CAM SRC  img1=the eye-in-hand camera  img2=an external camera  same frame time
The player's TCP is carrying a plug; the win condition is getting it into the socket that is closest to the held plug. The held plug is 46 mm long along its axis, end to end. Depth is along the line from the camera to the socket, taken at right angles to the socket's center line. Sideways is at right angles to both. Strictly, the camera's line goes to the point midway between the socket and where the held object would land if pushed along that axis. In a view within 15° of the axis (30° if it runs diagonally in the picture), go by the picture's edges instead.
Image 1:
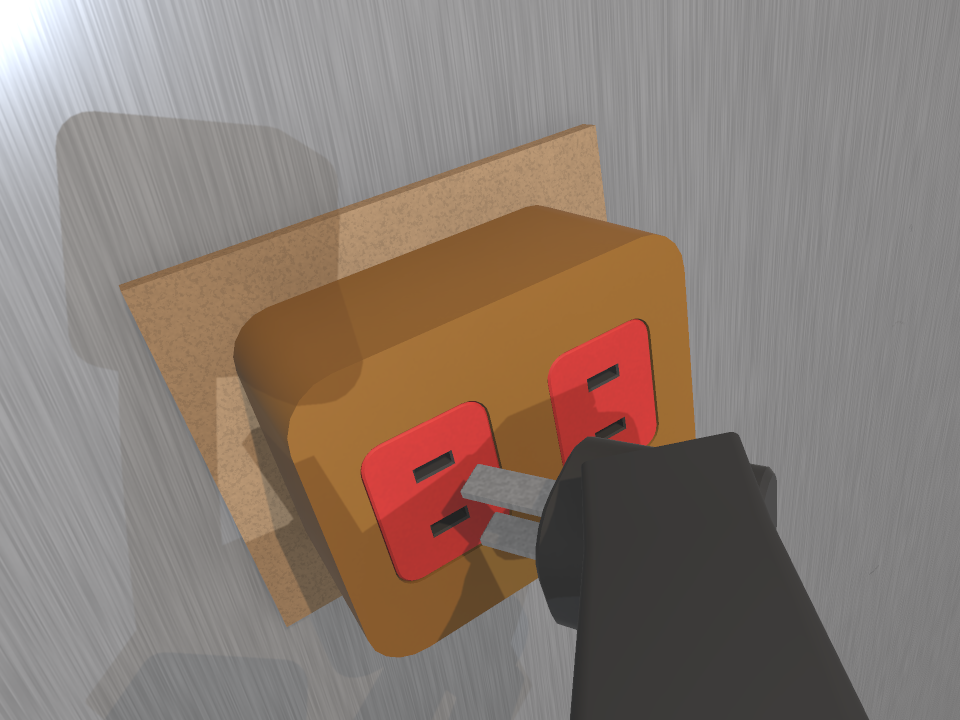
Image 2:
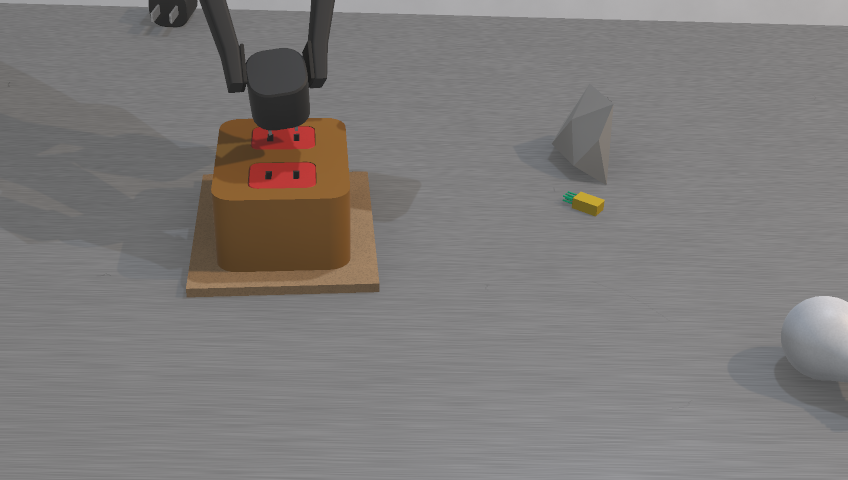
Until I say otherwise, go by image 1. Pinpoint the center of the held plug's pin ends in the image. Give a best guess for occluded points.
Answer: [478, 504]
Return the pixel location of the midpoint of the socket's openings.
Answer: [442, 494]
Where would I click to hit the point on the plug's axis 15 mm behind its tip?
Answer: [558, 524]
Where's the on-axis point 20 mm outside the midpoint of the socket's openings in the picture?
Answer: [501, 556]
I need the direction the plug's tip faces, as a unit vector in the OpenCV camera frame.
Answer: [-0.86, -0.11, 0.50]
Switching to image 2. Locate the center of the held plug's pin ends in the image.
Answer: [282, 128]
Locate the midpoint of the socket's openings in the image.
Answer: [283, 137]
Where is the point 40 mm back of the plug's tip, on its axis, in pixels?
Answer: [276, 79]
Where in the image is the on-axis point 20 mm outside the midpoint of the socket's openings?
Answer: [281, 100]
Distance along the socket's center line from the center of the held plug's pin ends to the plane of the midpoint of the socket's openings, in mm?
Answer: 6.8 mm
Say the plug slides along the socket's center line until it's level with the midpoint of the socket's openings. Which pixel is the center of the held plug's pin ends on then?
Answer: [283, 140]
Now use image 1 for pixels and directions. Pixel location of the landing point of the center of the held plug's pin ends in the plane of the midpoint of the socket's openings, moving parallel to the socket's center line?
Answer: [459, 485]
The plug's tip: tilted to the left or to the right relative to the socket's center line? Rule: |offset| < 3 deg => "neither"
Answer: Left
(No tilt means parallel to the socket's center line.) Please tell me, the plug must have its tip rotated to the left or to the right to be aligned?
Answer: To the right.
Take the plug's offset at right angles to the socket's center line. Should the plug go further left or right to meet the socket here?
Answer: left
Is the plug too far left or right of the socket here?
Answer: right
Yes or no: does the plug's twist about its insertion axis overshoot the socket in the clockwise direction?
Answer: No
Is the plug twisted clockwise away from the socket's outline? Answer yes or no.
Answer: No
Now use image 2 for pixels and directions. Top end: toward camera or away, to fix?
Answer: away
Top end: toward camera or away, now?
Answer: toward
